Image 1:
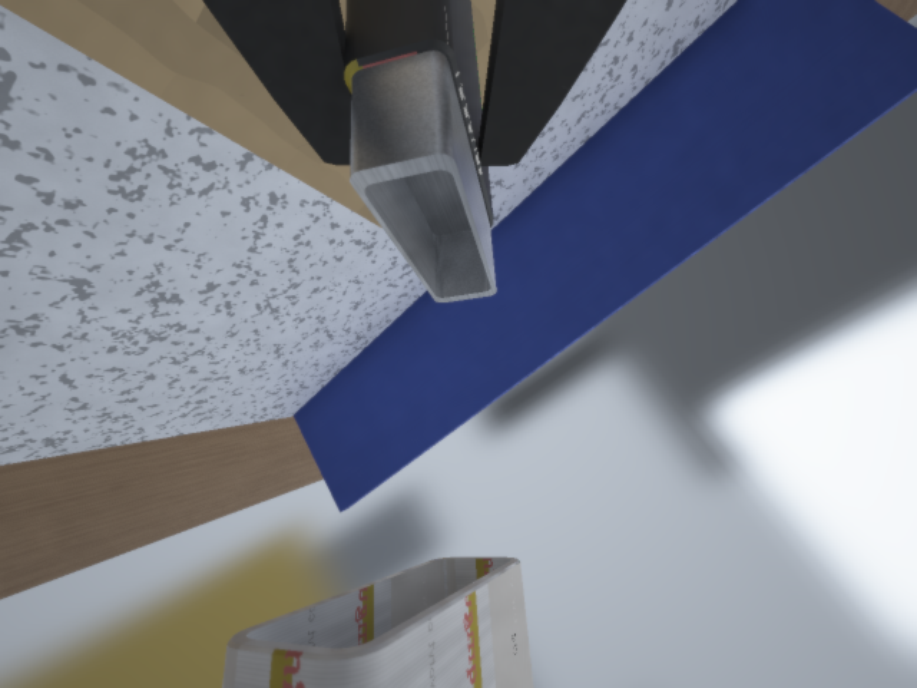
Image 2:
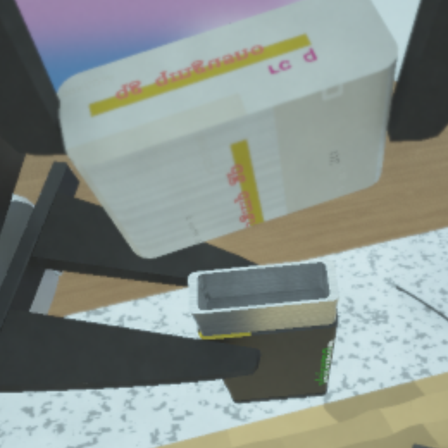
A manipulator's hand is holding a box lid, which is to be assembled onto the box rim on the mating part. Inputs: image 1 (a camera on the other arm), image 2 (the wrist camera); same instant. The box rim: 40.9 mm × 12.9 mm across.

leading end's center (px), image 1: (415, 586)
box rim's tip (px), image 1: (442, 251)
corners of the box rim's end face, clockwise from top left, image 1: (343, 174), (451, 150), (497, 294), (437, 303)
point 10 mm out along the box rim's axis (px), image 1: (445, 309)
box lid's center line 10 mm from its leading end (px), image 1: (417, 679)
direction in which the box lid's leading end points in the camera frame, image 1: [-0.06, -0.94, 0.34]
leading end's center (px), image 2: (248, 185)
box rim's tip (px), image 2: (262, 286)
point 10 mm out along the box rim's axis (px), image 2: (259, 266)
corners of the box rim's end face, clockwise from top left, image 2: (188, 272), (334, 258), (340, 299), (188, 314)
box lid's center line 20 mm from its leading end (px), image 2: (225, 85)
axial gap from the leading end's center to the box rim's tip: 48 mm
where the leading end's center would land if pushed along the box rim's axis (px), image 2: (267, 306)
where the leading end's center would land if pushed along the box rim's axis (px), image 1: (406, 260)

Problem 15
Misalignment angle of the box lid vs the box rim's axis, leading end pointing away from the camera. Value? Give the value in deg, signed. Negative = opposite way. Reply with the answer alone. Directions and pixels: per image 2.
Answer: -1

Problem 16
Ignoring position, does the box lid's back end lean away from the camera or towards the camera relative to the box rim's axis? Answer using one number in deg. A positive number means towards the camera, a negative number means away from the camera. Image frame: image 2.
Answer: -1

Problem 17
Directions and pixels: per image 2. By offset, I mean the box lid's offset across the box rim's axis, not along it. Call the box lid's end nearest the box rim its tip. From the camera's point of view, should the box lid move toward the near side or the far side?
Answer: Toward the far side.

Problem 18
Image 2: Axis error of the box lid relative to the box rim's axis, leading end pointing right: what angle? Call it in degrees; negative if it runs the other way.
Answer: 3

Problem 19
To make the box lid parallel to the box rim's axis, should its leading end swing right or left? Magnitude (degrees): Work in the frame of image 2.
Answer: left, 3°

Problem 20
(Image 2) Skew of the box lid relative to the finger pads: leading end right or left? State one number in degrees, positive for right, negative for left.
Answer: 8

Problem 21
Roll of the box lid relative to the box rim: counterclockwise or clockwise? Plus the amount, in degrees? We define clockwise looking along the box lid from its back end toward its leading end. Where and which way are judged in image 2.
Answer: counterclockwise, 13°

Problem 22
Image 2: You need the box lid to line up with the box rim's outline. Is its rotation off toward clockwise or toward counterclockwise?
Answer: It's off toward counterclockwise.

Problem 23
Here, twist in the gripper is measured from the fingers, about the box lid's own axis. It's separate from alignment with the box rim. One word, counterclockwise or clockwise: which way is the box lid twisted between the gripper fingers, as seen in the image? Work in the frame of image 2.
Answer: counterclockwise

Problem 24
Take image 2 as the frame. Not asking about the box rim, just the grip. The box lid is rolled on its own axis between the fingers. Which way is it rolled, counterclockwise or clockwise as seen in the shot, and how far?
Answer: Counterclockwise, 13°
